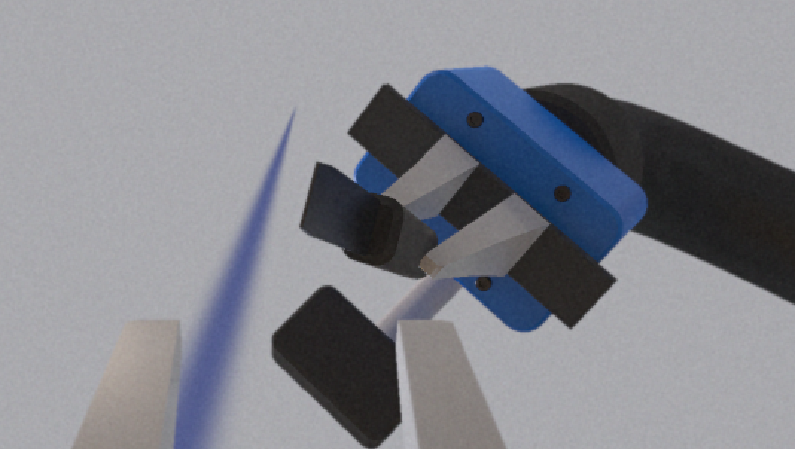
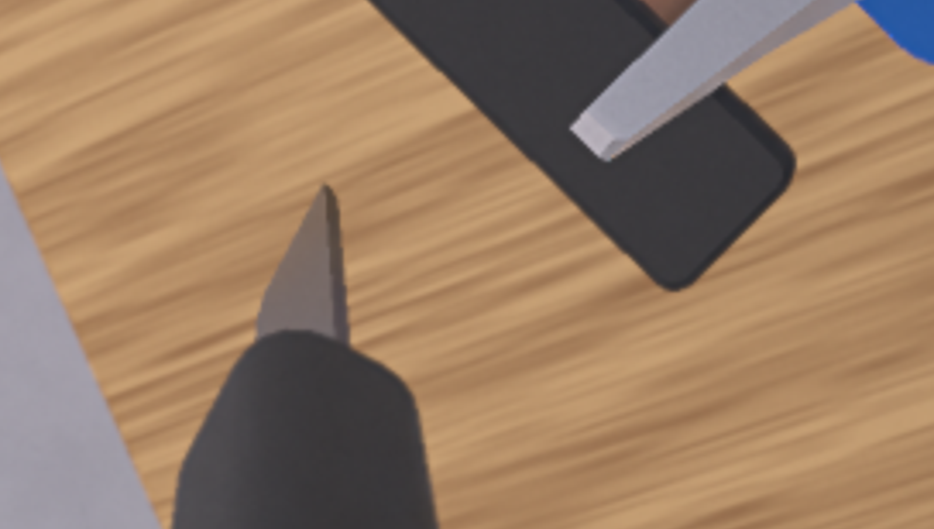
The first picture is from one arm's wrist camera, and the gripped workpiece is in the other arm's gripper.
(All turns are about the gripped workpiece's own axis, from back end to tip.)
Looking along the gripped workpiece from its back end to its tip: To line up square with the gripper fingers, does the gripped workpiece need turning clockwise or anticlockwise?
anticlockwise
